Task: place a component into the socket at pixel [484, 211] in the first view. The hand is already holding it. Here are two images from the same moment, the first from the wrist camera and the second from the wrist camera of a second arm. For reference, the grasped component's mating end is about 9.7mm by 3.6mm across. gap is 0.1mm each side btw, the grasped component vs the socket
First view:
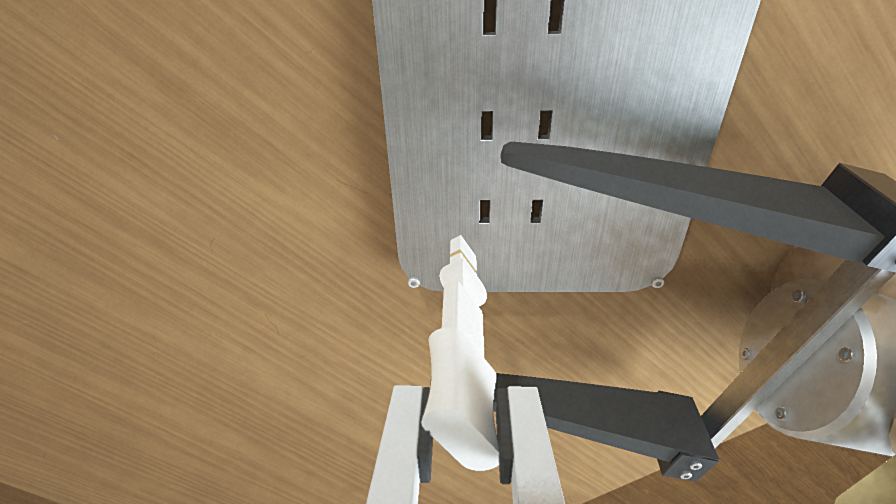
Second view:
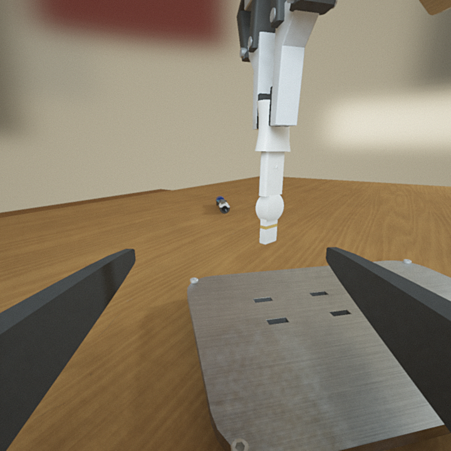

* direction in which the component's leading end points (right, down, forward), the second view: [-0.01, 0.96, 0.26]
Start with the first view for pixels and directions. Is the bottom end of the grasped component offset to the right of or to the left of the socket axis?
left
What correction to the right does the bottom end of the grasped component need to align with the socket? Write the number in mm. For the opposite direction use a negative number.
7.7
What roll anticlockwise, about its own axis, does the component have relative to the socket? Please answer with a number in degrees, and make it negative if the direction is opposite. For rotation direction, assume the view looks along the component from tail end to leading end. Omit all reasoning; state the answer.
31
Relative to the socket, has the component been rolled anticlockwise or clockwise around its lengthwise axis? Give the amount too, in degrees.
anticlockwise, 31°
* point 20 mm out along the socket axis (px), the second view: (264, 265)
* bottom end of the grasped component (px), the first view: (463, 247)
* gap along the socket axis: 29.8 mm
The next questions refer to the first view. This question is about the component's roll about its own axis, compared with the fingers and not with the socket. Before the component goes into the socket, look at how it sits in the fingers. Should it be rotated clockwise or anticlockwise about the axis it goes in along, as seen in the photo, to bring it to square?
It should be rotated clockwise.
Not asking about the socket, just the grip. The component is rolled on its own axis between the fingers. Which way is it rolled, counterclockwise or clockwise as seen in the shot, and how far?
Counterclockwise, 31°
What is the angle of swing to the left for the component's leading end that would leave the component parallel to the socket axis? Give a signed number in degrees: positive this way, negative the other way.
0
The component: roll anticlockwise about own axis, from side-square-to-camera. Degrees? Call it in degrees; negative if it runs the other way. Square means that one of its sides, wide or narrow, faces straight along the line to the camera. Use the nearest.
31
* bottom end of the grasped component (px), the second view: (267, 241)
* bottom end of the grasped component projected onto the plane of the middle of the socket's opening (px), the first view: (463, 202)
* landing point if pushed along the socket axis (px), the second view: (265, 291)
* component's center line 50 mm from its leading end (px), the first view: (463, 369)
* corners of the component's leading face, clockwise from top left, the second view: (259, 242), (270, 239), (275, 240), (265, 244)
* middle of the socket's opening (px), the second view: (263, 299)
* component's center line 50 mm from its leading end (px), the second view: (273, 144)
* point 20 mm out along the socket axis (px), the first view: (486, 241)
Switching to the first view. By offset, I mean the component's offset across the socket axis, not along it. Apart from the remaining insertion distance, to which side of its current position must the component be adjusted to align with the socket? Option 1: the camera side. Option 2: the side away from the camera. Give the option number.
2
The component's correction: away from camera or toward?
Away from the camera.
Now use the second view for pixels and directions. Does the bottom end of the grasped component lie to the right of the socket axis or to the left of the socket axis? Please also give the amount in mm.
right, 0.8 mm
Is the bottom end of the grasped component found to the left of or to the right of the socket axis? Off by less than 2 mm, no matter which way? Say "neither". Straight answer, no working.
neither
